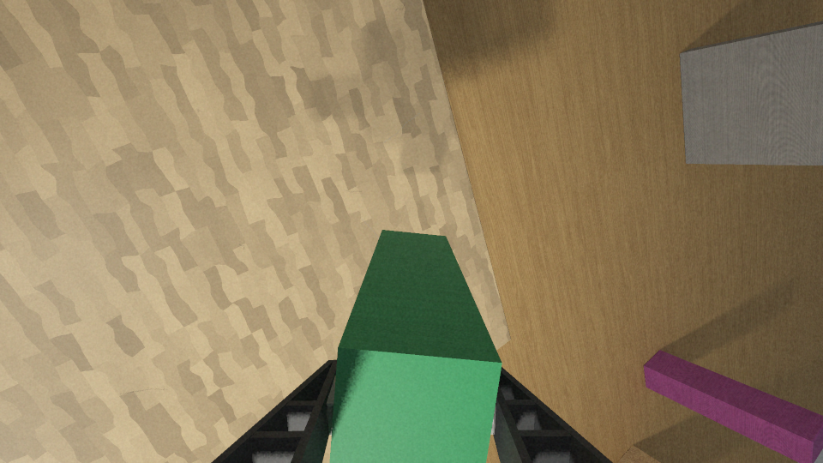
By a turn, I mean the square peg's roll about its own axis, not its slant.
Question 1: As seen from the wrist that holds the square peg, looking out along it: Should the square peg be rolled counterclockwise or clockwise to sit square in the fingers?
Counterclockwise
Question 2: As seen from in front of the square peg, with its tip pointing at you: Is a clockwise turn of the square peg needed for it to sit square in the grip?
Yes
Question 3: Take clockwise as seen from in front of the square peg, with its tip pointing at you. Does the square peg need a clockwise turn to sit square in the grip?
Yes
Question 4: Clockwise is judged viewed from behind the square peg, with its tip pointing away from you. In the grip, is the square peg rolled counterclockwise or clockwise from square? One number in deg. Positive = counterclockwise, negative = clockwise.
-6
